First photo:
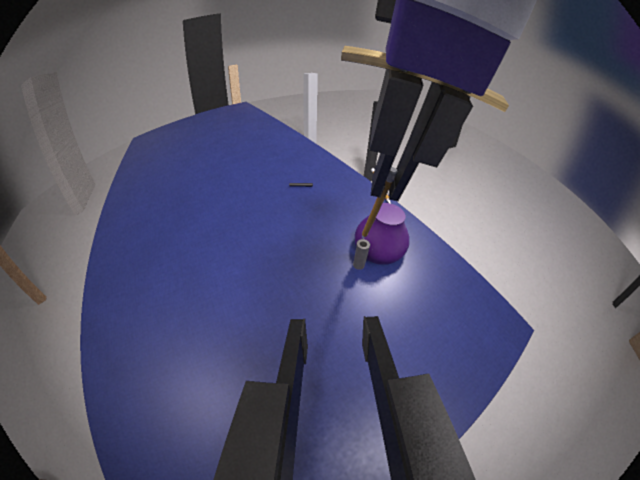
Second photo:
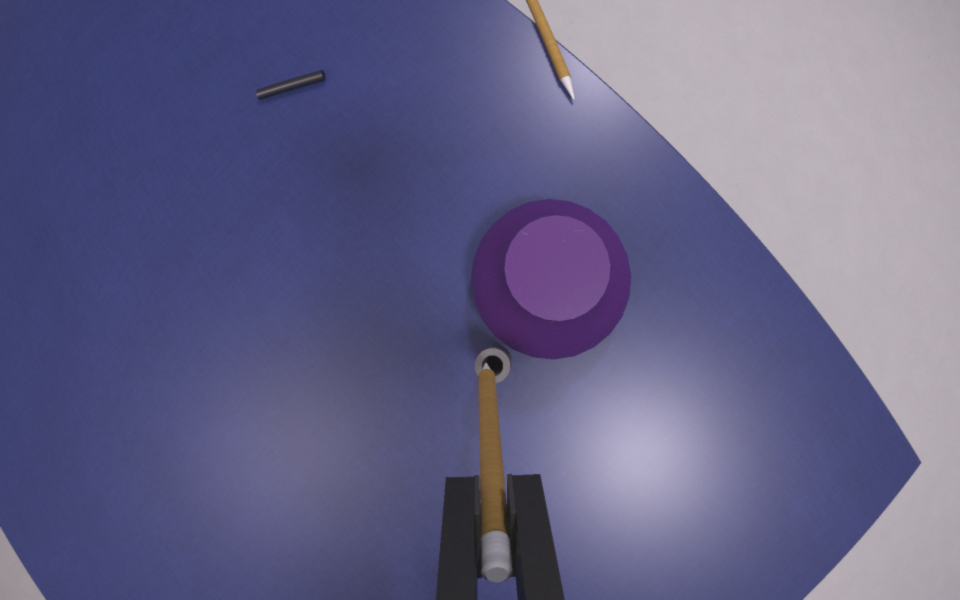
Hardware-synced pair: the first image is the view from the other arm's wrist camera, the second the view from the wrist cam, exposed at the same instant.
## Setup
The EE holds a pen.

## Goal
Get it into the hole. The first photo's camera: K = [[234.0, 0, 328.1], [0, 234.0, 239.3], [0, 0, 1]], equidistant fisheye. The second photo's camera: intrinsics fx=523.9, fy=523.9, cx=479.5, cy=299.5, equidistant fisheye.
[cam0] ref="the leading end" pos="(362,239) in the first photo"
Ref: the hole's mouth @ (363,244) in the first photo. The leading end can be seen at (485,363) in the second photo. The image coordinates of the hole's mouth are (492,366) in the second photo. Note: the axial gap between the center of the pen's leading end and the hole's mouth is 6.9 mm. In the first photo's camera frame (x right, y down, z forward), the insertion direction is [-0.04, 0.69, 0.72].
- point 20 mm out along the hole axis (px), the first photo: (365,232)
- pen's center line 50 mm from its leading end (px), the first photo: (371,218)
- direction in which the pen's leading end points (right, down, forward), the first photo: [-0.06, 0.41, 0.91]
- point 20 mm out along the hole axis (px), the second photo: (489,369)
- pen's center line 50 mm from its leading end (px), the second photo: (488,417)
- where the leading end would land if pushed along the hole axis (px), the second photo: (487,362)
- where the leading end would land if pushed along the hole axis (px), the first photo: (361,242)

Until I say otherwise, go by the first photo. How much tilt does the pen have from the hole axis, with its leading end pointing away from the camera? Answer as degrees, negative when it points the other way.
18

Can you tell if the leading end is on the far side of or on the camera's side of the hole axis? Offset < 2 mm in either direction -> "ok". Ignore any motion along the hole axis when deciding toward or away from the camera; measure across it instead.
ok

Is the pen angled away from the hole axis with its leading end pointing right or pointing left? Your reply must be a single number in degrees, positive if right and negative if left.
-6

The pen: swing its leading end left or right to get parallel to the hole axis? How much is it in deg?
right, 6°

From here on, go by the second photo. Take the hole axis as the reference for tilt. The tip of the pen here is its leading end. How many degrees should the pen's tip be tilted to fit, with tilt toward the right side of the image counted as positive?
5°

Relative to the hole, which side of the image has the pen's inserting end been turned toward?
Left
